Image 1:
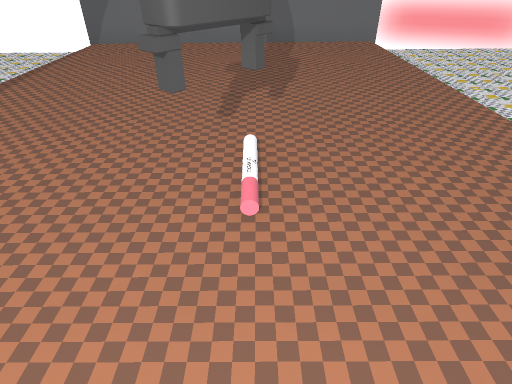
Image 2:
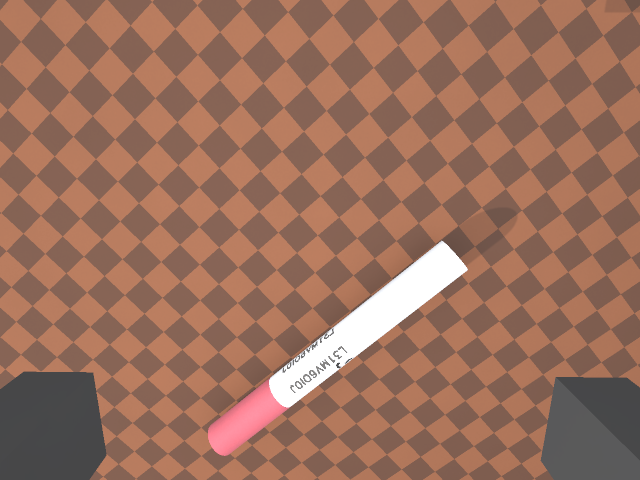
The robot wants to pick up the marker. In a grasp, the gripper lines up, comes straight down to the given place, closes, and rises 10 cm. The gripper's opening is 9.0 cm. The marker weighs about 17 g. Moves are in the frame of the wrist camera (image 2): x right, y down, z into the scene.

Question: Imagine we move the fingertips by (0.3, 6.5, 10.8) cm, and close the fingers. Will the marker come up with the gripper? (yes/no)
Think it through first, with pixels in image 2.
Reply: Open fingertips: (237, 442) and (419, 445)
Their height above the table: 0.5 cm
Way in: a finger hits the marker at (224, 445).
Answer: no

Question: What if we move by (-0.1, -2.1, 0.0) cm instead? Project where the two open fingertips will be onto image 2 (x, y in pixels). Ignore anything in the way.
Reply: (97, 309) and (538, 313)
